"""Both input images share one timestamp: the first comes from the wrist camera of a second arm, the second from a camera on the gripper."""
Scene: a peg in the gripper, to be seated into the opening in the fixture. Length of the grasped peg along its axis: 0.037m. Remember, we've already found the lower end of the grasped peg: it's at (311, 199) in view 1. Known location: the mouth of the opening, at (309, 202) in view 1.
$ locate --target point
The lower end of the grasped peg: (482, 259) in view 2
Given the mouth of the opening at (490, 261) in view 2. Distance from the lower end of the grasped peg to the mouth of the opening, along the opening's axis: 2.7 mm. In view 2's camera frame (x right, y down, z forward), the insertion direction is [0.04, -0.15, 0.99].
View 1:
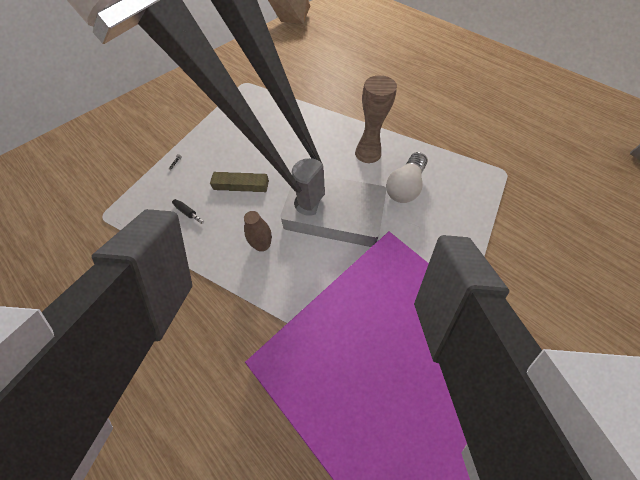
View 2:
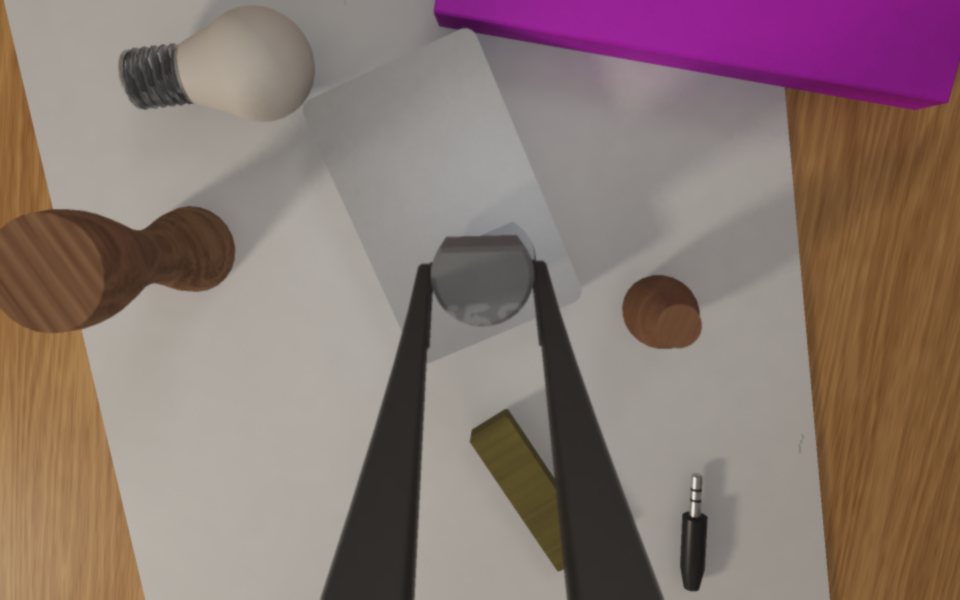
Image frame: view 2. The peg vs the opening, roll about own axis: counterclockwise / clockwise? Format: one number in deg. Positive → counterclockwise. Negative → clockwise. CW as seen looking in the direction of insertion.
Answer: -22
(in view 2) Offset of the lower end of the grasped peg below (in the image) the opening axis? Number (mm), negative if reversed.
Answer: -0.8
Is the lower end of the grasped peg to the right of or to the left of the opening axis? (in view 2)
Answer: left
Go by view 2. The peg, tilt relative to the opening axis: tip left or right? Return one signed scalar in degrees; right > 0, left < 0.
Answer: -2
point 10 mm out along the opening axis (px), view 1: (309, 195)
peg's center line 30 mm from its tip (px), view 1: (308, 175)
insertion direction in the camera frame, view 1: [0.01, 0.48, 0.88]
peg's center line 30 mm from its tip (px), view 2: (482, 272)
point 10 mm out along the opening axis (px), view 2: (489, 265)
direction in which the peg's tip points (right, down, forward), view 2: [0.00, -0.17, 0.99]
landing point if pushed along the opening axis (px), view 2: (482, 259)
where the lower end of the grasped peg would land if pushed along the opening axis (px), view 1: (311, 201)
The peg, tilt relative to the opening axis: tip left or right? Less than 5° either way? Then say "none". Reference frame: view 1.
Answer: none
